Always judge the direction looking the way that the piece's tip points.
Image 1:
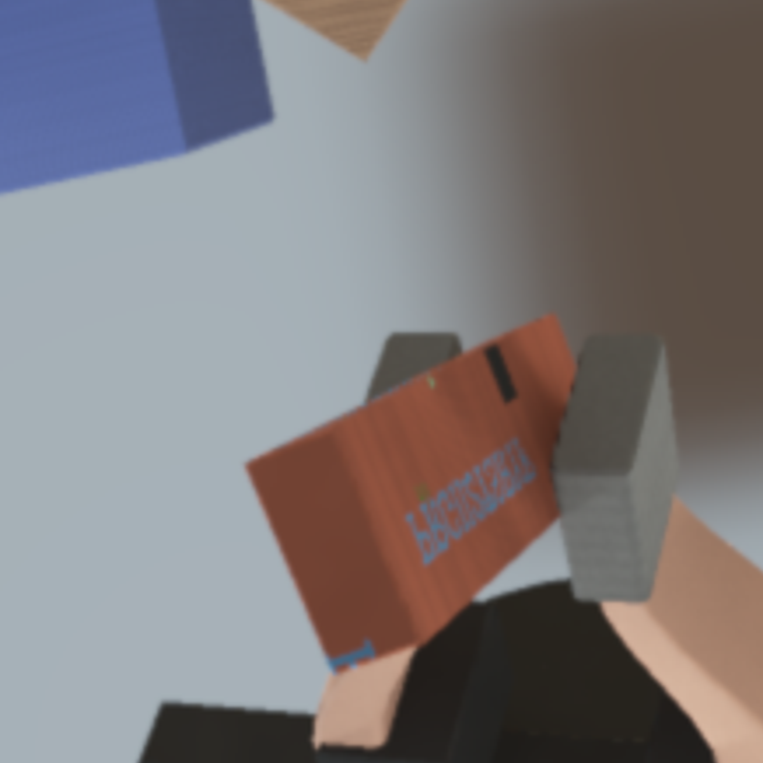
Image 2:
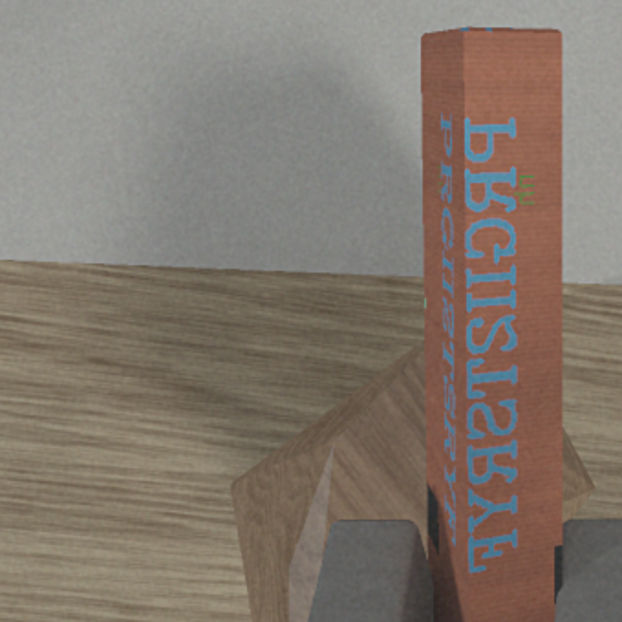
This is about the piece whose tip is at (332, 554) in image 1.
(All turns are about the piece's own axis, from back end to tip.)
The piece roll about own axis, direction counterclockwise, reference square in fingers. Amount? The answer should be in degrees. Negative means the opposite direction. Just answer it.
-23
